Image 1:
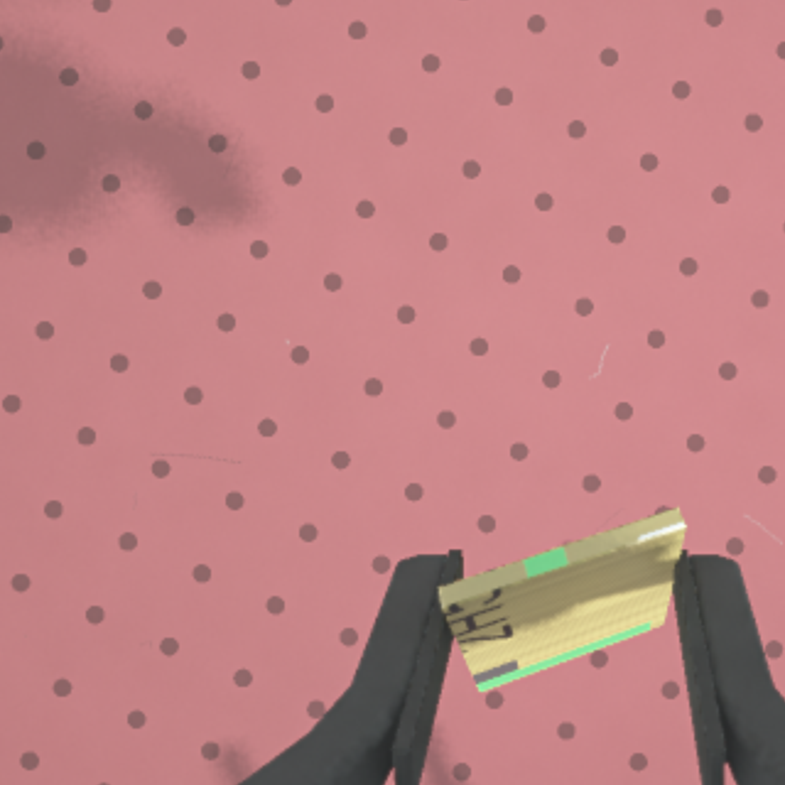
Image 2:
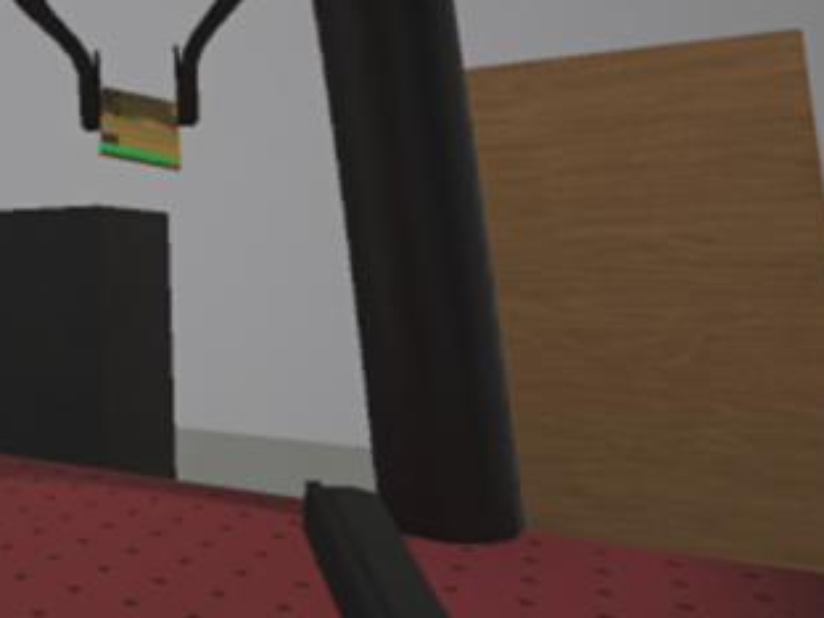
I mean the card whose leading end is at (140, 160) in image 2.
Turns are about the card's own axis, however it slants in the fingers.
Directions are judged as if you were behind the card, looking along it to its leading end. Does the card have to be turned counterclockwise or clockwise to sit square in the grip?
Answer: clockwise

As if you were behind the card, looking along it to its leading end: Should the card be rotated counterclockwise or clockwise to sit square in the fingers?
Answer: clockwise

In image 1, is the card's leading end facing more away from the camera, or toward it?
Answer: away

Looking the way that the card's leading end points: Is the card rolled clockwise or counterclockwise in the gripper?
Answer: counterclockwise
